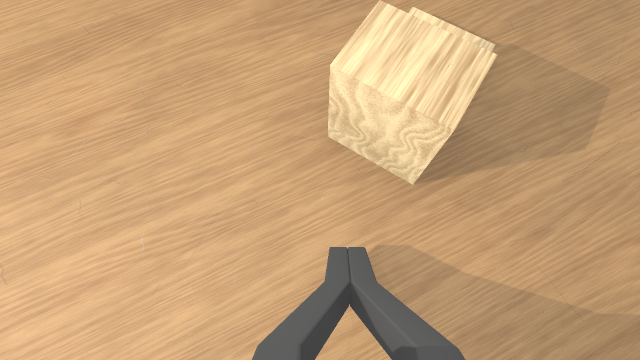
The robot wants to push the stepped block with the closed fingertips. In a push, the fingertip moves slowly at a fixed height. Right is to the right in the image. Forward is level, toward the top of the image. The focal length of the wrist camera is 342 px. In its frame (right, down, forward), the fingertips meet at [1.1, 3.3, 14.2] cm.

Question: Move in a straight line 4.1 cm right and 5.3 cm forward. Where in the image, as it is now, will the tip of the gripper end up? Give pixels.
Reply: [431, 144]

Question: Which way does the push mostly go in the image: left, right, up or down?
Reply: up

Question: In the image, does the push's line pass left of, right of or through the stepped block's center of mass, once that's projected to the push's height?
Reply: Right of it

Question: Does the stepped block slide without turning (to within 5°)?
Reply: No

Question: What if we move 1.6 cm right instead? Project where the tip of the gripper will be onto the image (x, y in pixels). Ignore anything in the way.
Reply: [386, 259]

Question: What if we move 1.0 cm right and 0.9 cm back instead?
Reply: [372, 281]

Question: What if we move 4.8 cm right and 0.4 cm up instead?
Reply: [466, 257]

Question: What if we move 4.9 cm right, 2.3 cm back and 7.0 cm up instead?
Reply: [617, 334]
